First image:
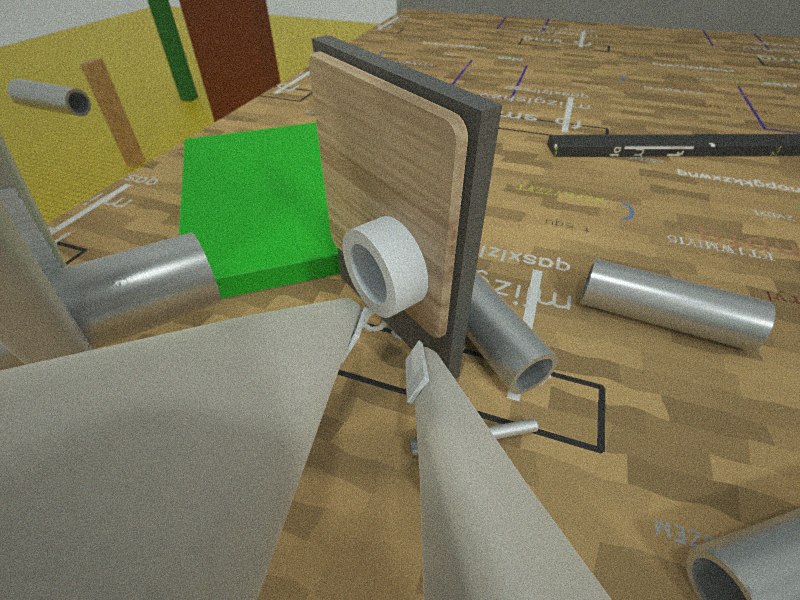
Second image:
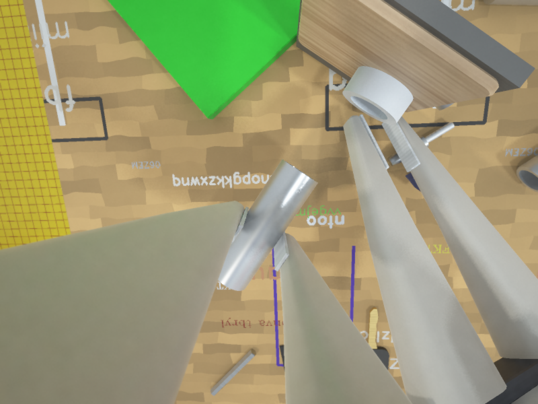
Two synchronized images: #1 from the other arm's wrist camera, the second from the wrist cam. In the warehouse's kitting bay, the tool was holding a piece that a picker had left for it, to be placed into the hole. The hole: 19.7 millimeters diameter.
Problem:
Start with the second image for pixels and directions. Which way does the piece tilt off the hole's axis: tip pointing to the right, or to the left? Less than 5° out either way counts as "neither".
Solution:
neither
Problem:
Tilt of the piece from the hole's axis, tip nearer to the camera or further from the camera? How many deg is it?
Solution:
further, 4°
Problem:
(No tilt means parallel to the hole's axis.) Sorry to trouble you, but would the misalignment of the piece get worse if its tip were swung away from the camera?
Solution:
Yes
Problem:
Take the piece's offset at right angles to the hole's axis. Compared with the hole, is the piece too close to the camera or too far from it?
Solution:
Too close
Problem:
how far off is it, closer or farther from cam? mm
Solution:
closer, 16 mm
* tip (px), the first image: x=206, y=269
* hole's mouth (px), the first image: x=367, y=274
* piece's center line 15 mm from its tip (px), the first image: x=142, y=289
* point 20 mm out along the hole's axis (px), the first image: x=308, y=302
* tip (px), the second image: x=299, y=170
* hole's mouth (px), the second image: x=368, y=108
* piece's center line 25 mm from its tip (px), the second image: x=269, y=216
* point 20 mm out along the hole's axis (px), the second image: x=343, y=145
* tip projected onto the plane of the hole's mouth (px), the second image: x=353, y=88
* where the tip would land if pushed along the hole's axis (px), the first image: x=342, y=216
